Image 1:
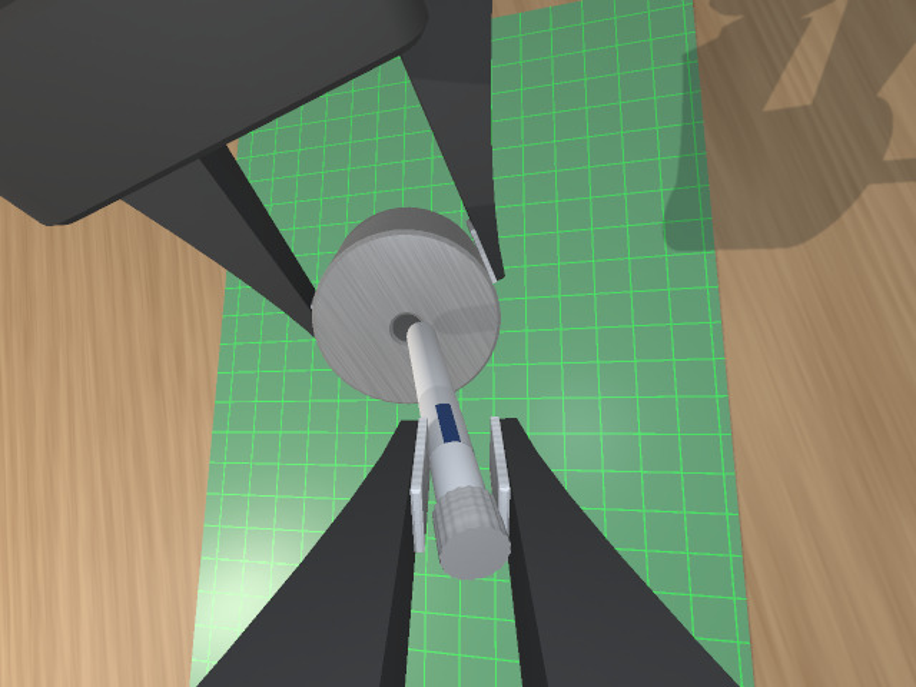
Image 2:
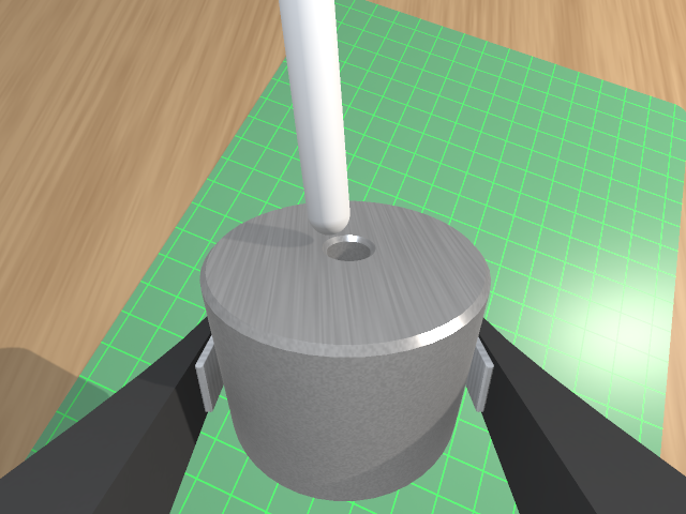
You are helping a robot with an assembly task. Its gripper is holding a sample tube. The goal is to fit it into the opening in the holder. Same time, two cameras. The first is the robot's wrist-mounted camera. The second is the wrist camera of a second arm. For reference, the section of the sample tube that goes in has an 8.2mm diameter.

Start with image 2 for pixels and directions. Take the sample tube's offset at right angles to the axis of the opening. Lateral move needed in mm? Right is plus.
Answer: 3.6 mm
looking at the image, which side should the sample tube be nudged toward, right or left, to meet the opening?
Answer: right
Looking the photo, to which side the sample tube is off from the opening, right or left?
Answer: Left
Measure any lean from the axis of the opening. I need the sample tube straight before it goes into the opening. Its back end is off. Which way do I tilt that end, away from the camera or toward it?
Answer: Toward the camera.
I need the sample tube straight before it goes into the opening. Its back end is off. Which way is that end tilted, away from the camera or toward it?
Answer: Away from the camera.
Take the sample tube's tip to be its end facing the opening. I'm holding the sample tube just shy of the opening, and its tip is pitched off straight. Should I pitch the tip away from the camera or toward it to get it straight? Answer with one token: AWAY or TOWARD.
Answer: AWAY
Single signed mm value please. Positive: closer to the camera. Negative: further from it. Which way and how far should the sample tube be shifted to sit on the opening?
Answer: 0.9
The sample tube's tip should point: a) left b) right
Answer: a
